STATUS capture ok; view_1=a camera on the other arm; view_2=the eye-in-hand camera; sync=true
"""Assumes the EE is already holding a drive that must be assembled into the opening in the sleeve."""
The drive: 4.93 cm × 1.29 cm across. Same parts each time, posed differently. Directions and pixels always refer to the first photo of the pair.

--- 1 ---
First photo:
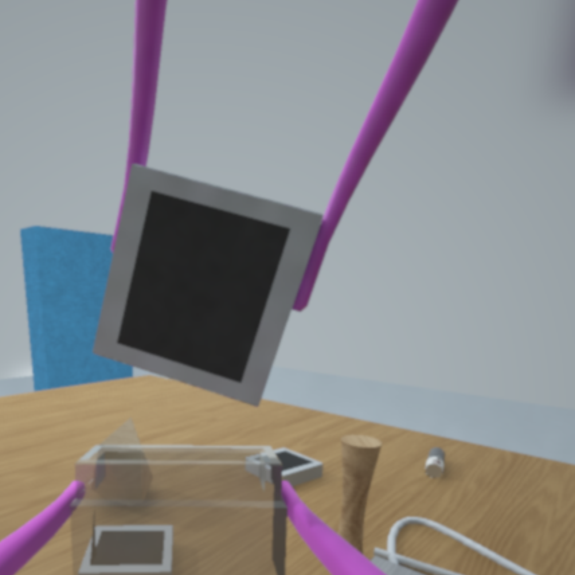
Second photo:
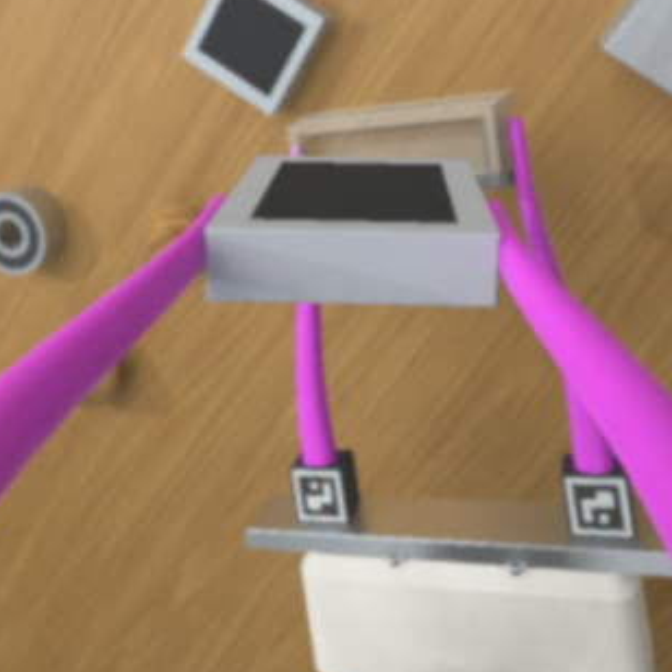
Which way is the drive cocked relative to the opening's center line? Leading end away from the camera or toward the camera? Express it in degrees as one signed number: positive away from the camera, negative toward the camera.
9

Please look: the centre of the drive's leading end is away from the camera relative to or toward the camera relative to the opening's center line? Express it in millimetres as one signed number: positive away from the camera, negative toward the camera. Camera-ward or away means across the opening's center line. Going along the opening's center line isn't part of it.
-3

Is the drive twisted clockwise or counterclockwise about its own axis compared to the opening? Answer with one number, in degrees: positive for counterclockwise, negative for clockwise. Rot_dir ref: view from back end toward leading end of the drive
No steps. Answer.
-9

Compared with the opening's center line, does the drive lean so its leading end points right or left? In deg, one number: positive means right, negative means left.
-15

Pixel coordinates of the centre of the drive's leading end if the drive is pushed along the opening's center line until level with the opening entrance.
[179, 456]

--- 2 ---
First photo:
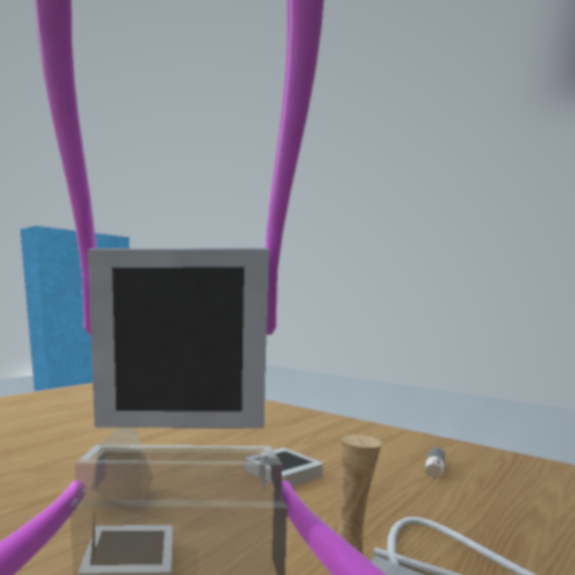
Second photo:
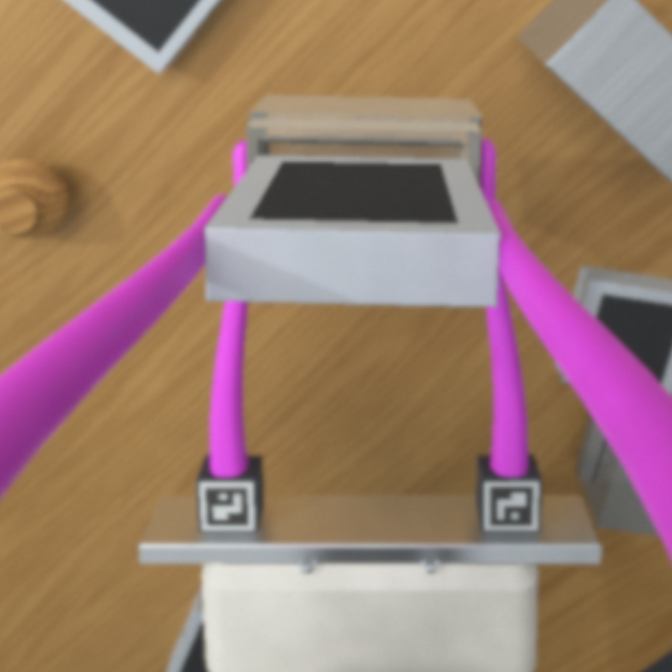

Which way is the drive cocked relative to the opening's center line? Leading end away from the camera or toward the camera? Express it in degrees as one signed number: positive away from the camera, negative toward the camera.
0

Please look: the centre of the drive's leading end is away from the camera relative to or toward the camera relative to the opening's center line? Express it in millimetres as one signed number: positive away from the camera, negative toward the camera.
0

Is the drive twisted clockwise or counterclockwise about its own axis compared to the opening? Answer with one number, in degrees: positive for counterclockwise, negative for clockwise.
0

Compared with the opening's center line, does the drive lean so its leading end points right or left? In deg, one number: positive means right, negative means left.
0

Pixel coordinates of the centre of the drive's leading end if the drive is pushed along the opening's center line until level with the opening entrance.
[180, 453]

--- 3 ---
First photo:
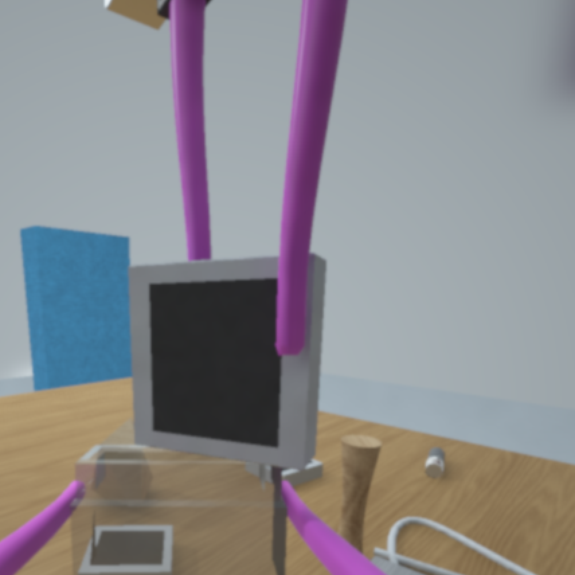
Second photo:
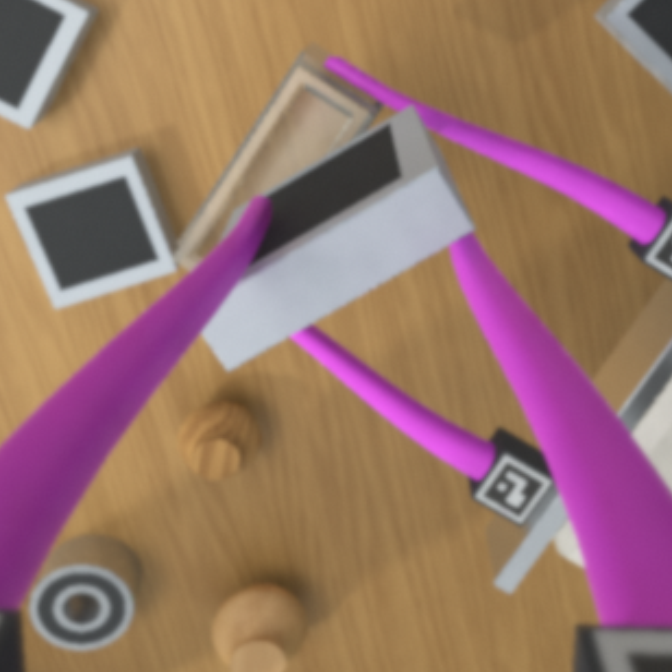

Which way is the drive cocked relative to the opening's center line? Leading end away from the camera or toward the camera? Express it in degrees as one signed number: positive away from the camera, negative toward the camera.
4

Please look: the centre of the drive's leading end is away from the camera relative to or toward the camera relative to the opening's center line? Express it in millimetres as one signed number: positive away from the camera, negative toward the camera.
-12

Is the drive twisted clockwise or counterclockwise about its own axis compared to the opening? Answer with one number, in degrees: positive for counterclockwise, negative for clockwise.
-26

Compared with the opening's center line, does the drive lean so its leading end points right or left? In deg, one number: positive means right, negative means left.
0

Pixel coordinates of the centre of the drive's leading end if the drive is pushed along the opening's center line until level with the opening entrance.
[220, 464]

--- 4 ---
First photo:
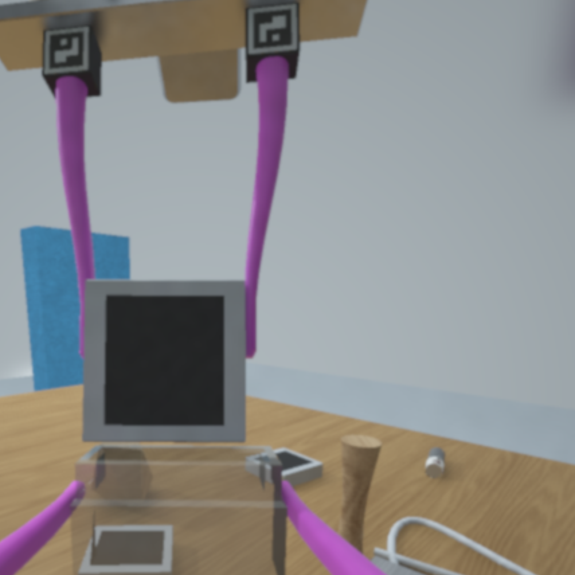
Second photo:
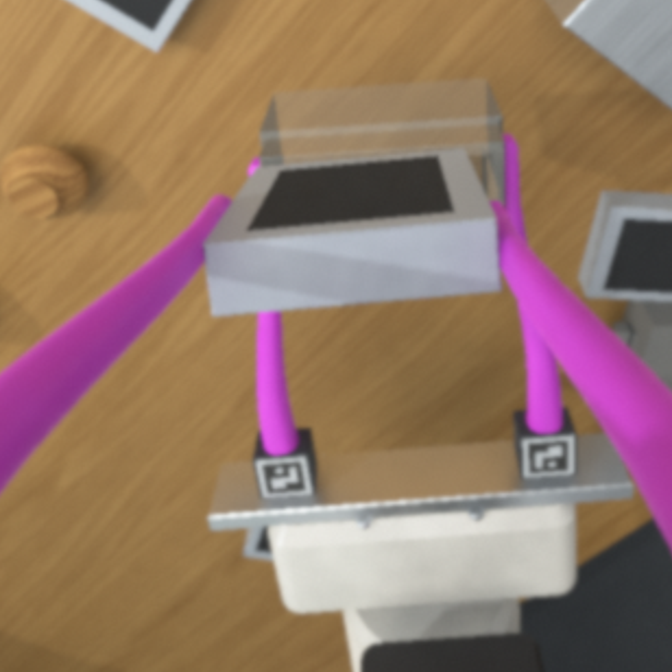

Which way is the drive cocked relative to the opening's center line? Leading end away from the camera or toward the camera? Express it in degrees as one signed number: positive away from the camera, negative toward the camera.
-12

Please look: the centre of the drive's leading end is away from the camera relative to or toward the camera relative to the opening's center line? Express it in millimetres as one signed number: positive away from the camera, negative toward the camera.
4

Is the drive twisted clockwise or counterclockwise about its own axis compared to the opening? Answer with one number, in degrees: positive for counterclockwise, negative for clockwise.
2

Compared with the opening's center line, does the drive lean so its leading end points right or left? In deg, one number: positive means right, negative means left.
-1

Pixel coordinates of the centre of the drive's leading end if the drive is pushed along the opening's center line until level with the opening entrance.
[165, 450]
